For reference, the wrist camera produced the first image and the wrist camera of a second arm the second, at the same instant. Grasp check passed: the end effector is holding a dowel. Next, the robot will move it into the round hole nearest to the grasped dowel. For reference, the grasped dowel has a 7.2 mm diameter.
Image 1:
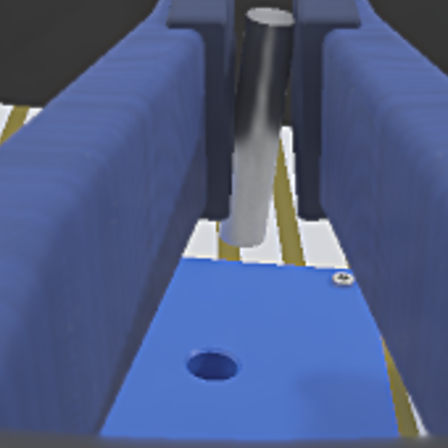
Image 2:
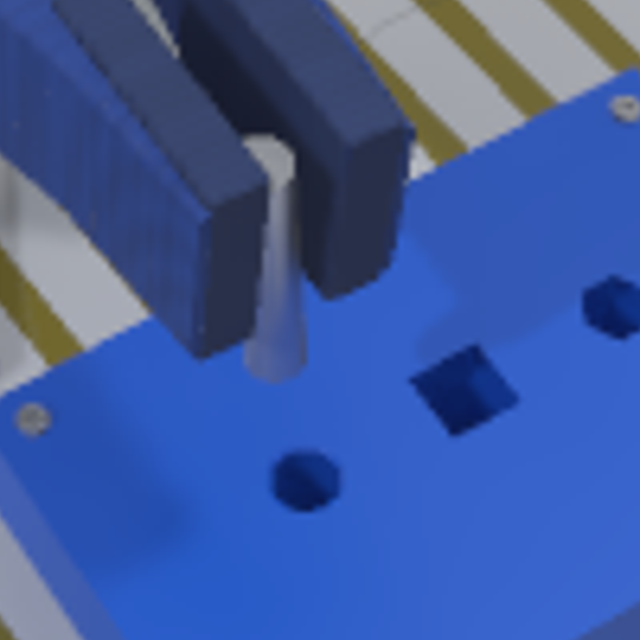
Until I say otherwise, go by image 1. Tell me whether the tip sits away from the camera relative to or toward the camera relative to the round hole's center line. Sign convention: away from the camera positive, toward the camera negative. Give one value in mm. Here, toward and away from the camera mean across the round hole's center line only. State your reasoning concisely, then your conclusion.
Image 1: tip at (241, 235), round hole at (212, 363)
Image 2: tip at (275, 355), round hole at (305, 477)
Let g be the gap along the axis, d the offset away from image 1's camera, and s the offset to the right in image 1
s ≈ 2.6 mm
In image 1 it looks 20.1 mm out along the axis: 0.81 g + 0.59 d - 0.01 s = 20.1
In image 2 it looks 13.5 mm out along the axis: 0.49 g - 0.74 d - 0.45 s = 13.5
Solving: g = 26.5 mm, d = -2.3 mm
Answer: -2.3
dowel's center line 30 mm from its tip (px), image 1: (267, 53)
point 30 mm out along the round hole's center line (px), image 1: (227, 207)
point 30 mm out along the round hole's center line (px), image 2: (306, 342)
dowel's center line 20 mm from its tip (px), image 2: (266, 253)
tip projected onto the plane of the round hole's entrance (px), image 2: (277, 473)
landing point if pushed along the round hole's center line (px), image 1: (227, 372)
